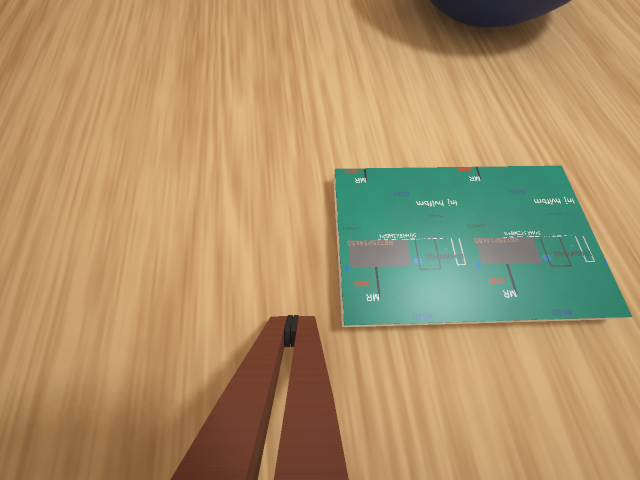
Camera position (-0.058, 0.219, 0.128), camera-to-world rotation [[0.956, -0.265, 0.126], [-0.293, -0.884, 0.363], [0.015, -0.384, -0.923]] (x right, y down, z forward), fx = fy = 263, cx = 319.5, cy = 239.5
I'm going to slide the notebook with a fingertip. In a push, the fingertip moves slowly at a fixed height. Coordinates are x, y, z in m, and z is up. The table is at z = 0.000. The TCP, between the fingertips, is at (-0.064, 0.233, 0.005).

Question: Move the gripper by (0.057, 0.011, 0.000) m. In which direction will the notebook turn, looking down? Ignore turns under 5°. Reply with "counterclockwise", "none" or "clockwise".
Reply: none
